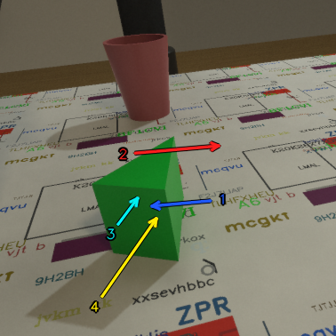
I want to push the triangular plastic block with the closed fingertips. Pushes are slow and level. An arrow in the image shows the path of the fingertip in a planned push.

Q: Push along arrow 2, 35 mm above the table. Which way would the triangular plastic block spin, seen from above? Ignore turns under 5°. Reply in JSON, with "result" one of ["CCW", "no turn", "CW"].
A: {"result": "CW"}
